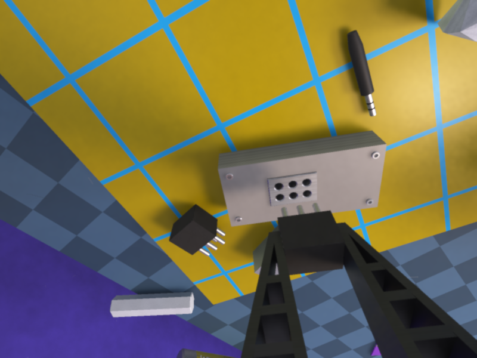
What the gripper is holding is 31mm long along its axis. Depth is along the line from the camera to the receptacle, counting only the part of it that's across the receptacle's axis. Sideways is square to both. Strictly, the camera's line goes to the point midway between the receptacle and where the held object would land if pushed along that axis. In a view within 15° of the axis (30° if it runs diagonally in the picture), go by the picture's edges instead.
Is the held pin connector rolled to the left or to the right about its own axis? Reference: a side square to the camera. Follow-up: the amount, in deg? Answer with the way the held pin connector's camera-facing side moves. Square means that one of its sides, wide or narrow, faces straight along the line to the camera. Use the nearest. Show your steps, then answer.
Across its tip, its midline runs from x=282, y=215 to x=317, y=210
Square to the camera, that would run from x=282, y=218 to x=317, y=208
So it's rolled about 11° to the right
Answer: 11 degrees right

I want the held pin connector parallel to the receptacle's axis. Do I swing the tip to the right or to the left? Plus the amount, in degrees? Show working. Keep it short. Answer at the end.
Tip at x=299, y=213
30 mm back along its center line: x=314, y=258
If it were straight, that would be at x=314, y=258
The difference has a component of 0.0 px to the right
At about 2.37 px/mm, that's 0.0 / 2.37 = 0.0 mm
Its back end leans asin(0.0 / 30) = 0° that way
Answer: 0 degrees

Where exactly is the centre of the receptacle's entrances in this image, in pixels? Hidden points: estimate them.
x=293, y=190

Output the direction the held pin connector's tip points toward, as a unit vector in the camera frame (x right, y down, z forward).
[-0.02, -0.54, 0.84]

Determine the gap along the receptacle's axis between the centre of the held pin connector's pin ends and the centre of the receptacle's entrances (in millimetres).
20.6

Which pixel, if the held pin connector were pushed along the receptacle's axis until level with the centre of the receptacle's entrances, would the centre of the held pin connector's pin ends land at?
x=292, y=190
